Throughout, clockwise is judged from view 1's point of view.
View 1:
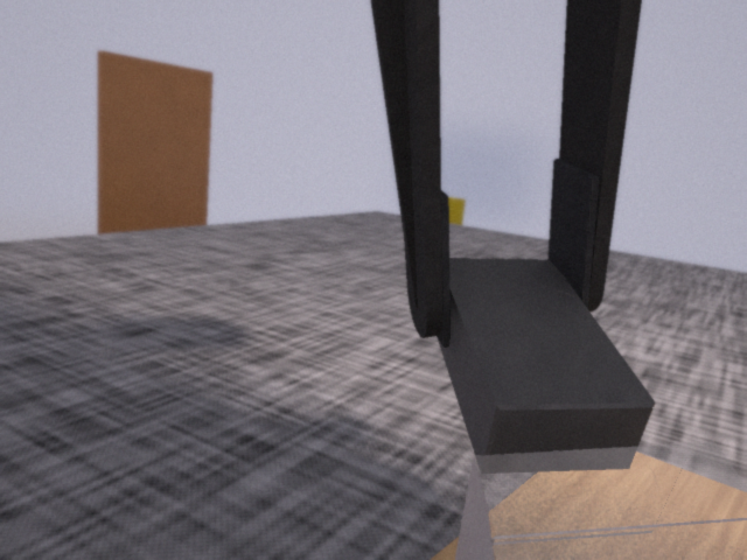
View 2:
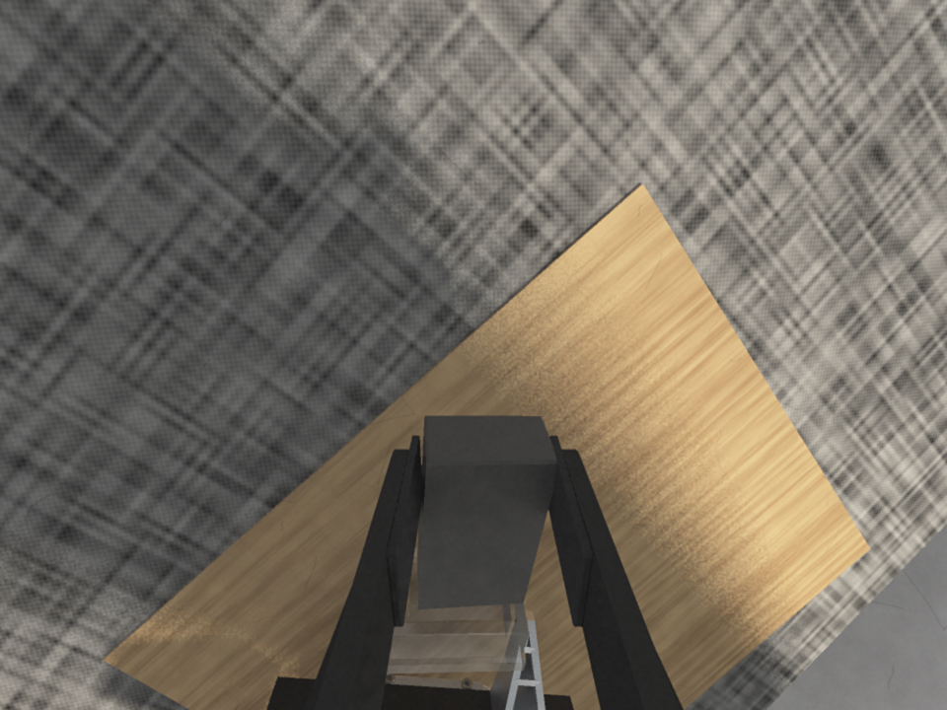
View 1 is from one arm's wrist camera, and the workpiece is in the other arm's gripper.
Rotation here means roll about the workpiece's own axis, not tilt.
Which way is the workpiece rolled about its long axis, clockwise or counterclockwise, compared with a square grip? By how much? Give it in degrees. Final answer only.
clockwise, 7°
